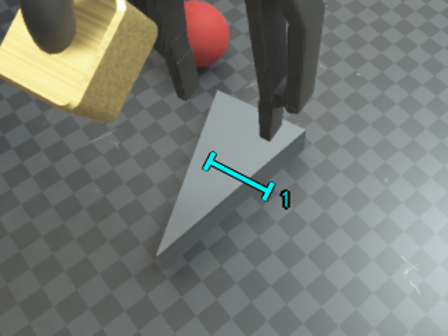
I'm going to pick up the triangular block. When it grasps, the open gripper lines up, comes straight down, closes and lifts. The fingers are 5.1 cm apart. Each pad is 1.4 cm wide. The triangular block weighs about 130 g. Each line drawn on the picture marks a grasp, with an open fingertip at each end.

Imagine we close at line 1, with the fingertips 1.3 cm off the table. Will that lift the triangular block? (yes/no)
no
